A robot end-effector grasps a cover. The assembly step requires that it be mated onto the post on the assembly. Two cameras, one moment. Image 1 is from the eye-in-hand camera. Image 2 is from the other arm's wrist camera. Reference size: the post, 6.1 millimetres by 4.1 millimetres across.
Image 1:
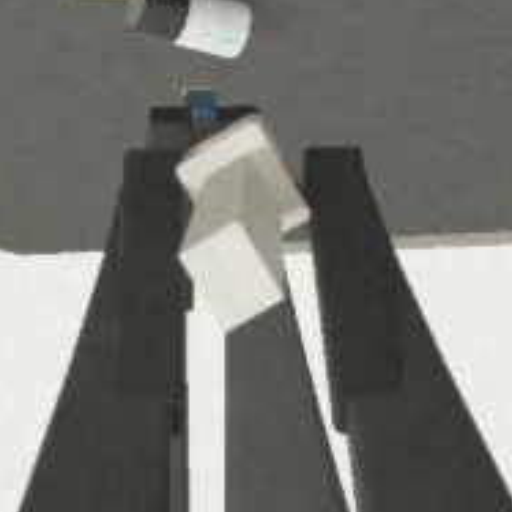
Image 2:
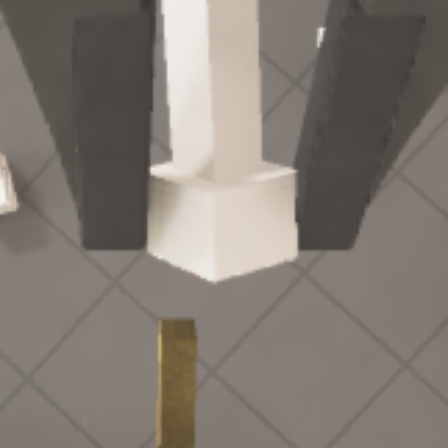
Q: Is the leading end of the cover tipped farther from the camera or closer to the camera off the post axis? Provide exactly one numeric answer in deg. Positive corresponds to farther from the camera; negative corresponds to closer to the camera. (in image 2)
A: 0.5

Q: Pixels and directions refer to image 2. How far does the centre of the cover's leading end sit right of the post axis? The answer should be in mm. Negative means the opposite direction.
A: 5

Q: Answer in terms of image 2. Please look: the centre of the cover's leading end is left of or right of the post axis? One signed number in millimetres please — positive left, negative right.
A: -5

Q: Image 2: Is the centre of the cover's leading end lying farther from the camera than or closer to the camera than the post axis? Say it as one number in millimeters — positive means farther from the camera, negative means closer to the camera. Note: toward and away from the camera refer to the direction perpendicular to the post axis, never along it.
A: 4

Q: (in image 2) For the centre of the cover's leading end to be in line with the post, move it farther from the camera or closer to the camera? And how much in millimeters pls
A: 4 mm closer

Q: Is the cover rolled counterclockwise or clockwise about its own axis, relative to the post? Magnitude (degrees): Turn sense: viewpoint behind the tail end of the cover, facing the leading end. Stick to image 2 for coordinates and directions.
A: 30.5° counterclockwise

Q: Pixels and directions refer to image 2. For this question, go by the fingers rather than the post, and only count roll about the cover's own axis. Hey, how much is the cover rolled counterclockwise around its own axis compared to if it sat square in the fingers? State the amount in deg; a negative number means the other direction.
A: 30.5

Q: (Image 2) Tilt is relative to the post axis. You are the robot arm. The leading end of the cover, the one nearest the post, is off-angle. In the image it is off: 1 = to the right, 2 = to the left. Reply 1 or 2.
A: 1

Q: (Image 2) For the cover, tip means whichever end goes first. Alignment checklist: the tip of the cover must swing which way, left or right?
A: left

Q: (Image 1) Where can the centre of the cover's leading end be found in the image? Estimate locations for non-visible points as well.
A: (245, 177)

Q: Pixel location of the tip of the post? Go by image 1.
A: (207, 192)

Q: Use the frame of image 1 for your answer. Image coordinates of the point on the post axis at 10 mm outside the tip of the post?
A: (209, 206)

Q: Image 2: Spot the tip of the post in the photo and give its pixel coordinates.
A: (177, 328)

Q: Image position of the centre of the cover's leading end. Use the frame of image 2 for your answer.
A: (221, 255)

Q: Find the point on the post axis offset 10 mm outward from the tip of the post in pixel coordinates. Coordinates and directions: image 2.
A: (179, 247)

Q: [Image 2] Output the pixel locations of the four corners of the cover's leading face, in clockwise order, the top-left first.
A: (144, 253), (228, 230), (301, 258), (213, 284)

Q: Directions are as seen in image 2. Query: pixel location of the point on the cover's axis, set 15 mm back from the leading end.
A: (215, 128)

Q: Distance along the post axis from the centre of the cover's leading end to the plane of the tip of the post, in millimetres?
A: 8 mm

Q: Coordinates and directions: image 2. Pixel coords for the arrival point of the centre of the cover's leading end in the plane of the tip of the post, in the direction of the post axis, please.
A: (218, 317)

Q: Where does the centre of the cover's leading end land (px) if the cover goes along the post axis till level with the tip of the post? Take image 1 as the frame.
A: (242, 167)
